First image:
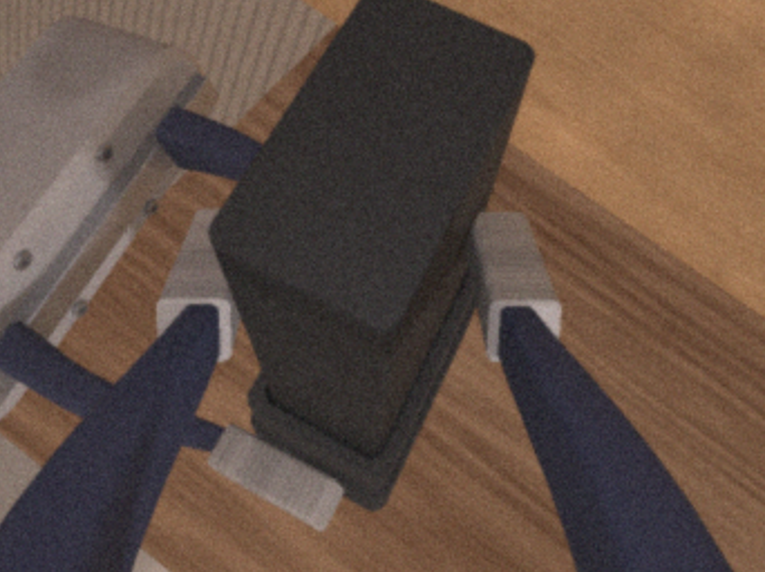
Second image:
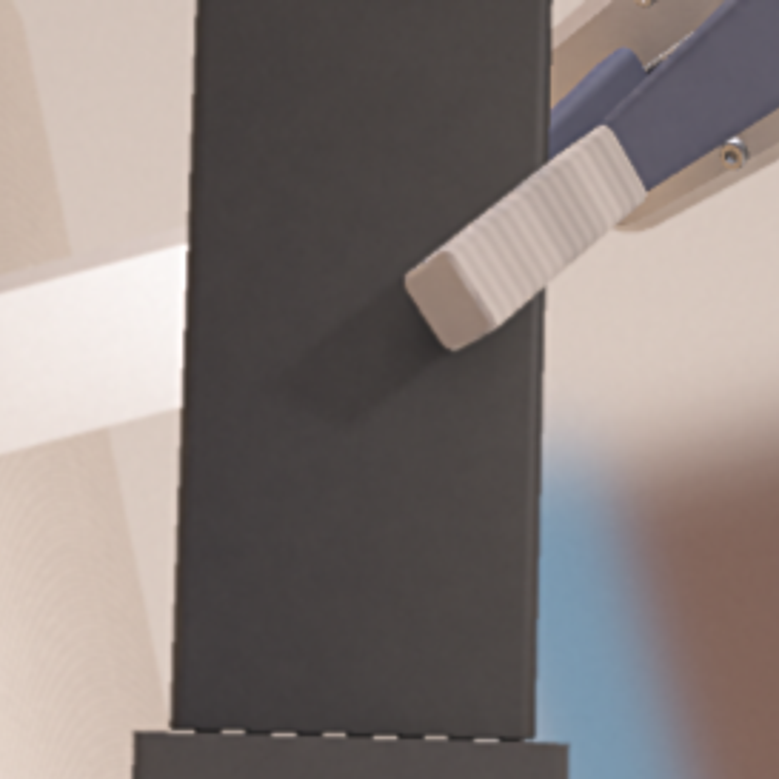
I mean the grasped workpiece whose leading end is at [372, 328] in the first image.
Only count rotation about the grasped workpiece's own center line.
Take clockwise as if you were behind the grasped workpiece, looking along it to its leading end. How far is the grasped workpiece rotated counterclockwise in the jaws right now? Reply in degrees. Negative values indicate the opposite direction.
-27
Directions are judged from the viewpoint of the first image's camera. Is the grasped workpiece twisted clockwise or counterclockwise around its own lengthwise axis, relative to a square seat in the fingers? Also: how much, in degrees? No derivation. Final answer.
Clockwise, 27°
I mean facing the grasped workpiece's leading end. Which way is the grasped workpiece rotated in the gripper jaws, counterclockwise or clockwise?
Counterclockwise
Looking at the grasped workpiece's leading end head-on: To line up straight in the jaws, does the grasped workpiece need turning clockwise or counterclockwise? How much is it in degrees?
Clockwise, 27°
